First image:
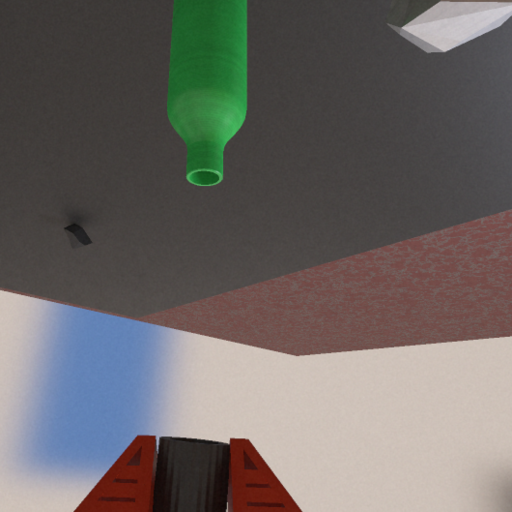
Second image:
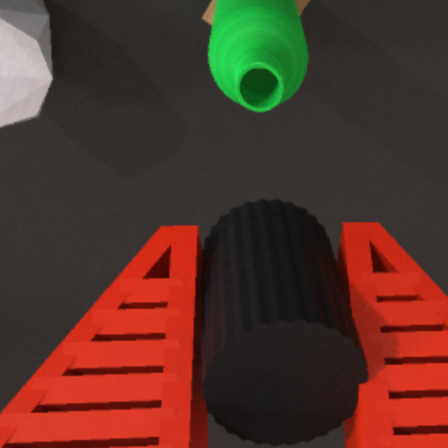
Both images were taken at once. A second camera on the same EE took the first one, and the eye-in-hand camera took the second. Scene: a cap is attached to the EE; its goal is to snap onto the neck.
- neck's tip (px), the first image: (204, 178)
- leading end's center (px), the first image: (195, 440)
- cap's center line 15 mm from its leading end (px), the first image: (189, 506)
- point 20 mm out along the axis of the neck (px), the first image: (202, 239)
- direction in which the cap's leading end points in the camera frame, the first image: [0.09, -0.95, 0.31]
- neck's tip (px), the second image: (259, 88)
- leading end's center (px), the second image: (267, 257)
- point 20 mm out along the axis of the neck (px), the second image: (260, 119)
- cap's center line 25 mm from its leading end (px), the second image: (284, 373)
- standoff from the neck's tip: 74.4 mm
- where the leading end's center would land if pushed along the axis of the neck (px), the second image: (260, 88)
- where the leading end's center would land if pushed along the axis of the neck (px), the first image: (203, 178)

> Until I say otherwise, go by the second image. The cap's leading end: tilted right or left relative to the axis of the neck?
left

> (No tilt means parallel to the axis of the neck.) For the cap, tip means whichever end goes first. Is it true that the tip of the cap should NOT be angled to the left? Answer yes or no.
yes
